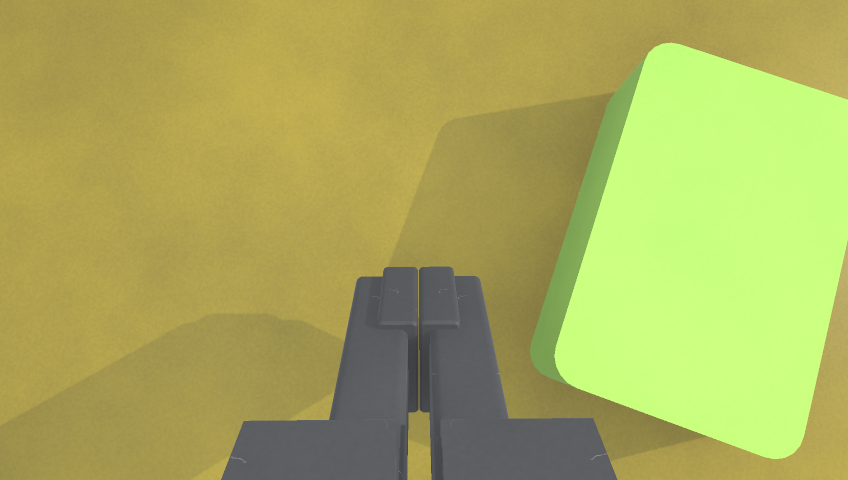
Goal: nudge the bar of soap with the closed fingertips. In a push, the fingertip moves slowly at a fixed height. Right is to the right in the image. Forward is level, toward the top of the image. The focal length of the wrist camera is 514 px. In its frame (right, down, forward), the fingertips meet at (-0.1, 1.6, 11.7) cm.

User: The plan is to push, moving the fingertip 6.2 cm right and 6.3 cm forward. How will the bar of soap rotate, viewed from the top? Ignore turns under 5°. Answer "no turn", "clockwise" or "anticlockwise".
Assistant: clockwise

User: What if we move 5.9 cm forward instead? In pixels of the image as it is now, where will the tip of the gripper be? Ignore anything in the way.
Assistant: (419, 68)
